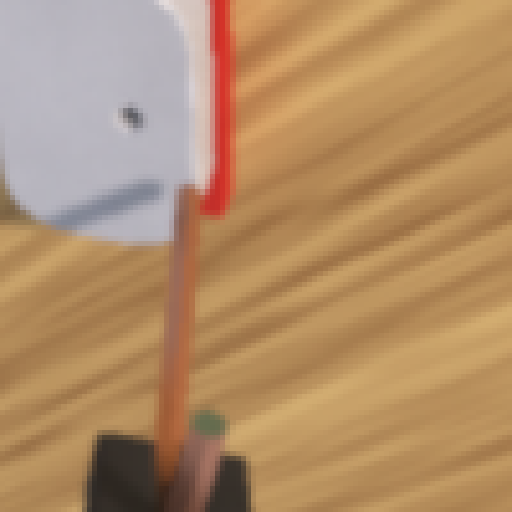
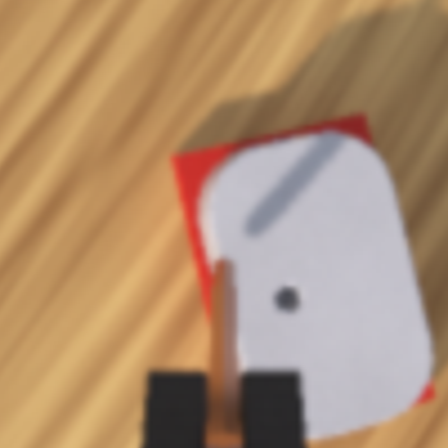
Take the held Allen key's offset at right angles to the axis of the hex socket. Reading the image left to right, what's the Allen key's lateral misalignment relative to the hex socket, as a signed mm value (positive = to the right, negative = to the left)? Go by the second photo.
-10.4 mm
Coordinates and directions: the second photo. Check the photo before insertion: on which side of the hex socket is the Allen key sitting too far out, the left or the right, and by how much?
The left, 10.4 mm
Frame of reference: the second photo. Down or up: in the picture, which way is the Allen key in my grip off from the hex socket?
up
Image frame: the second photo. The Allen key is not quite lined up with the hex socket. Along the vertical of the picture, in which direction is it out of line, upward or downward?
Upward
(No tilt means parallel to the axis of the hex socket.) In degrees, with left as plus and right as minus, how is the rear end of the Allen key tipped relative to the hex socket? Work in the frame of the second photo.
+10°
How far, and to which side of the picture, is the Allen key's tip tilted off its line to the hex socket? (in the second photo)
10° to the right
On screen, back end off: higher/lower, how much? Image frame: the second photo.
Lower, 12°
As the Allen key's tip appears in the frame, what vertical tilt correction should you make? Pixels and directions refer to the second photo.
Tip tilted down
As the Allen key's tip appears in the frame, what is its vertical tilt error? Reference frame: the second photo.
Tip tilted up
